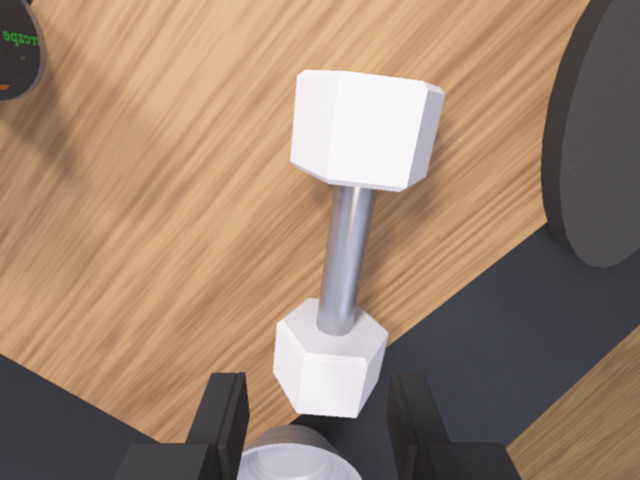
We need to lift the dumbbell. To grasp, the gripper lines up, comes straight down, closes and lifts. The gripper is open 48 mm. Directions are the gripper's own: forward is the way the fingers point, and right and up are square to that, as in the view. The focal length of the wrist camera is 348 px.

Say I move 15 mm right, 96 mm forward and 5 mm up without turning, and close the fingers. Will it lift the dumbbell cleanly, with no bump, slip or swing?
No
